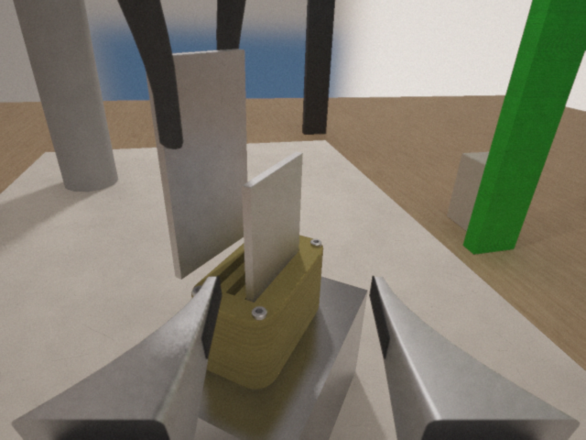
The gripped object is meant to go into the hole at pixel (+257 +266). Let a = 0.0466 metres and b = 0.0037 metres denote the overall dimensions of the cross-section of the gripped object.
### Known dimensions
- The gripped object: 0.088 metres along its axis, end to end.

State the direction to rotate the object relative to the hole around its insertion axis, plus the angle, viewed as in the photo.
counterclockwise, 7°

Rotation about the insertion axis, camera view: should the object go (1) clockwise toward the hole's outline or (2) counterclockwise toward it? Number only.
2

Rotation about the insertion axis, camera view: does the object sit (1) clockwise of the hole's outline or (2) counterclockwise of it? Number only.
1

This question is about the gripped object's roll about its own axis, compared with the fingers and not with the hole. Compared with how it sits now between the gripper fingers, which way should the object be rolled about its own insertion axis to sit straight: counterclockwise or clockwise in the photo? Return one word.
counterclockwise

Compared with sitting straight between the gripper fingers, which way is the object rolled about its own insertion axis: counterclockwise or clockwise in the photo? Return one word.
clockwise

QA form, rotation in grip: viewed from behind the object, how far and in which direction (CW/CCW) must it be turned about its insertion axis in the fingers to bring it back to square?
15° CCW

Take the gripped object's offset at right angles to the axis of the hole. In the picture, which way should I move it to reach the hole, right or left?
right

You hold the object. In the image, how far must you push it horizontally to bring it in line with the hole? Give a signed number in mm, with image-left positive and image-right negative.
-20 mm
